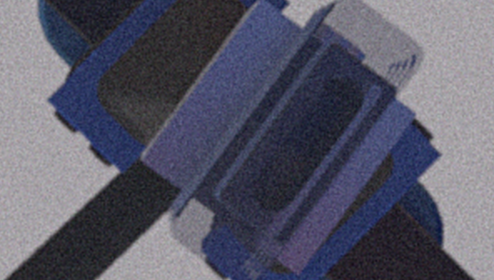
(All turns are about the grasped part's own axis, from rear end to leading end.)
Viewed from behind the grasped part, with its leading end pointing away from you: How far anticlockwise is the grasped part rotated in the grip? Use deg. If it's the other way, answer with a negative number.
-8.2
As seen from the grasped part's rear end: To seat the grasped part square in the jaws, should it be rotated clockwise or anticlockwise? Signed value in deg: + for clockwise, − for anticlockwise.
-8.2
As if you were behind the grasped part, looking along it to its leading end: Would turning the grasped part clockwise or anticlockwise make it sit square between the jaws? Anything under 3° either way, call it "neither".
anticlockwise
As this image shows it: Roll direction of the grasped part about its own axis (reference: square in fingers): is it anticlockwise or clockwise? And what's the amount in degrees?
8.2° anticlockwise
